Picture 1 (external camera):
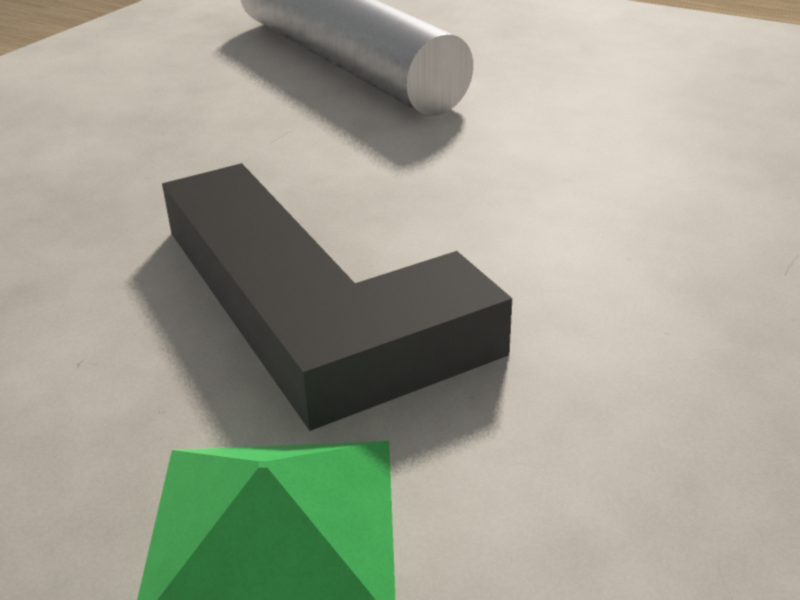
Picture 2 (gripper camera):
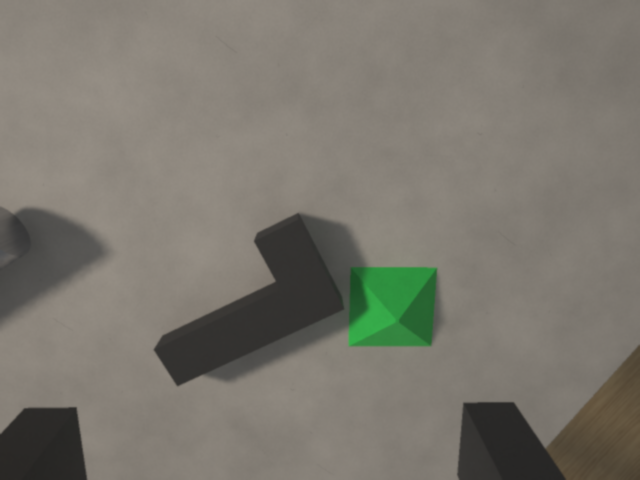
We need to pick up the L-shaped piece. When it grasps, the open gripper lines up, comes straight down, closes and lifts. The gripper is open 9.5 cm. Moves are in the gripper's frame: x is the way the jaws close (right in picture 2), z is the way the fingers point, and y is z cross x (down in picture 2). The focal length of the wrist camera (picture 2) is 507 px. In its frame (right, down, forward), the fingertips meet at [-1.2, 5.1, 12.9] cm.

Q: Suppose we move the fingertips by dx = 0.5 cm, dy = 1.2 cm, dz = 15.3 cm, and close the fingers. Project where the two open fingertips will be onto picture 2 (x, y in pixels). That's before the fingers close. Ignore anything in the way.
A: [214, 279] and [387, 277]

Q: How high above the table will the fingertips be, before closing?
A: 2.1 cm

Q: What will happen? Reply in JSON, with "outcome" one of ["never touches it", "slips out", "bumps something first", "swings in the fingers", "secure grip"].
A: {"outcome": "never touches it"}

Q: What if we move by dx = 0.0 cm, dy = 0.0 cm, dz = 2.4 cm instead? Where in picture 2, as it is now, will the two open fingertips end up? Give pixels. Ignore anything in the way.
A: [118, 389] and [436, 386]
